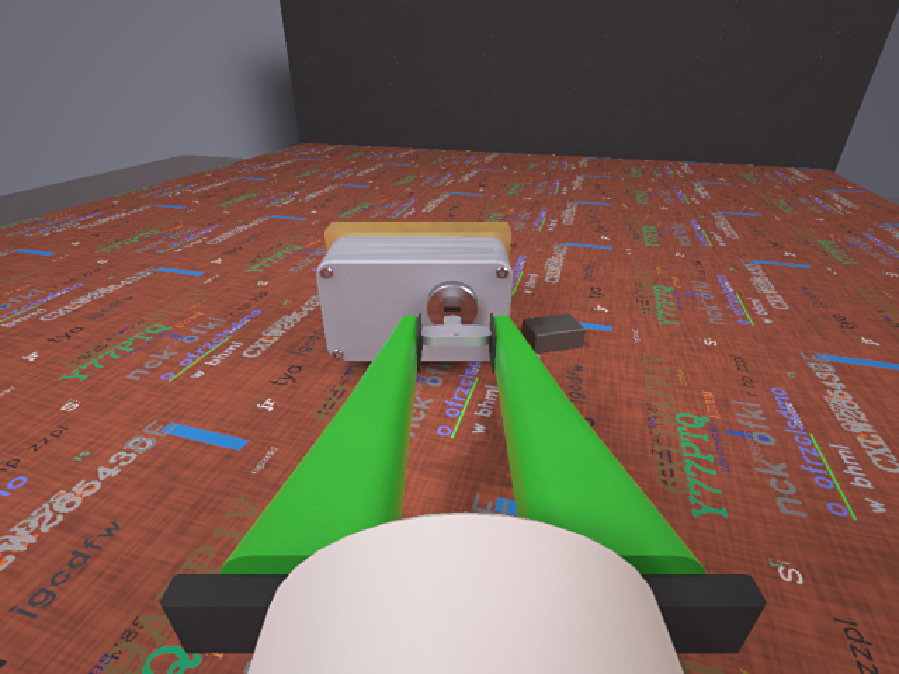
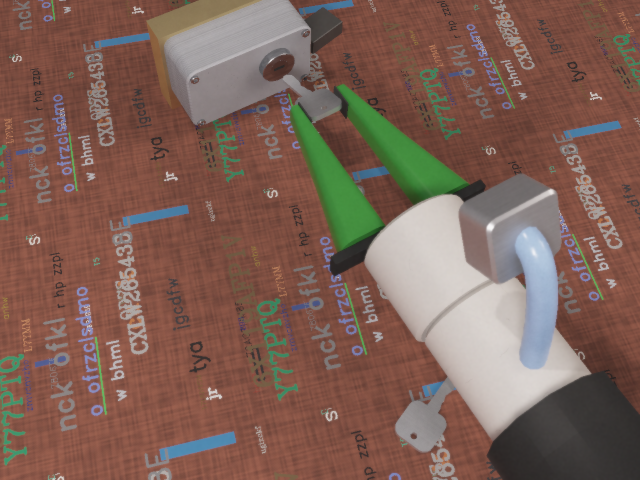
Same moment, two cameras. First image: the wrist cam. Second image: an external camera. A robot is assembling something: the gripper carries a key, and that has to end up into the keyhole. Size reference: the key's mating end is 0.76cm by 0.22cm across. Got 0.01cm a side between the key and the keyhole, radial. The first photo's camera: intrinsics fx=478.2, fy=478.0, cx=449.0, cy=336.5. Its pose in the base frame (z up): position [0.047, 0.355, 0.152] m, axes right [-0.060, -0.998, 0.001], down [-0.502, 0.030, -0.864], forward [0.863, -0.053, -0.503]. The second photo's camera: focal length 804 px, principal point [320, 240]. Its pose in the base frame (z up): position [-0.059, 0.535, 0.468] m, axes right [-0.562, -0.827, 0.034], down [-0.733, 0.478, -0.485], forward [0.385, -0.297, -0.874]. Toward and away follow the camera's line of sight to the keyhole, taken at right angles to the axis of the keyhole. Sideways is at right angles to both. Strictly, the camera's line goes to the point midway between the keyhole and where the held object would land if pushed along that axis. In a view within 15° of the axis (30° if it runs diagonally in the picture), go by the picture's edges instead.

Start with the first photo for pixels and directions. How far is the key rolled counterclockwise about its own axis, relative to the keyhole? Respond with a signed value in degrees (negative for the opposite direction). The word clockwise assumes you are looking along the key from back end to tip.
0

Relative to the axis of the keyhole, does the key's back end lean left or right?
right

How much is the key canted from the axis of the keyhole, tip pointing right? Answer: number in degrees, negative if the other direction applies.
-2

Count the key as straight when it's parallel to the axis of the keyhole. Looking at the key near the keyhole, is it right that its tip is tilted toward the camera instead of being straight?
No

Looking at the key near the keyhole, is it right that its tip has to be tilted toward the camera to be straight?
Yes
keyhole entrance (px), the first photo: [452, 309]
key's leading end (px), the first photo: [452, 317]
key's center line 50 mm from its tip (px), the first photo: [456, 338]
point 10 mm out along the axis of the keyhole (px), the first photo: [452, 319]
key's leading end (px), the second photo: [285, 76]
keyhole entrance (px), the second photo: [279, 67]
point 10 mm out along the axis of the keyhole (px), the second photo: [286, 78]
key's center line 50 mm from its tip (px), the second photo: [323, 109]
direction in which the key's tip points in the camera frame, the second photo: [-0.51, -0.54, 0.66]
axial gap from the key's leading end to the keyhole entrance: 8.7 mm
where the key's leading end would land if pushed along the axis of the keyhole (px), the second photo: [279, 68]
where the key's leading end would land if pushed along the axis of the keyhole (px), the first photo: [452, 309]
